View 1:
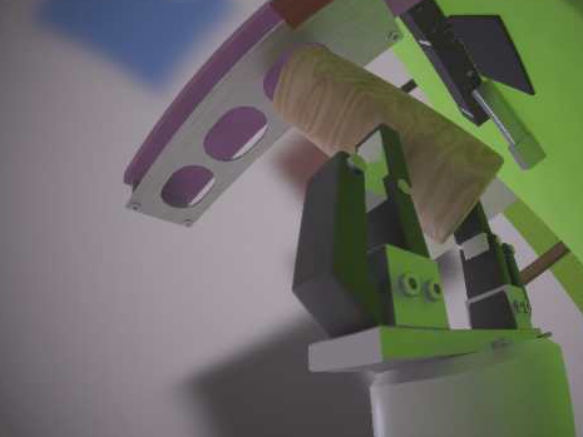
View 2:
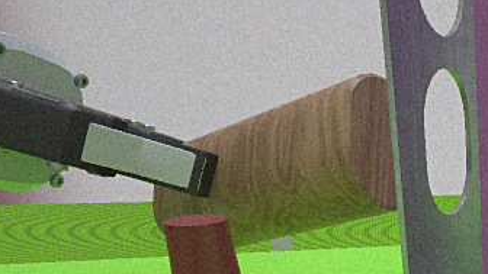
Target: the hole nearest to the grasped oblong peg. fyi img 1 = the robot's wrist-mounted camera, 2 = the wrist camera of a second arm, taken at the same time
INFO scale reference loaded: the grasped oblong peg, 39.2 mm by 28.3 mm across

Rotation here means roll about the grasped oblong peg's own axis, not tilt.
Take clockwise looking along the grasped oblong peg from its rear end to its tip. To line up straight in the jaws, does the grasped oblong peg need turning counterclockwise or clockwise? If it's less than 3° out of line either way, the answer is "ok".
clockwise
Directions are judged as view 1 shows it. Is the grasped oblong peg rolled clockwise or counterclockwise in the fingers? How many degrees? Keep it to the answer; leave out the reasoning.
counterclockwise, 16°
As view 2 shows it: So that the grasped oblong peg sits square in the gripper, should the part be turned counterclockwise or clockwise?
counterclockwise
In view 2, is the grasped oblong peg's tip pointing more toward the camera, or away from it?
toward
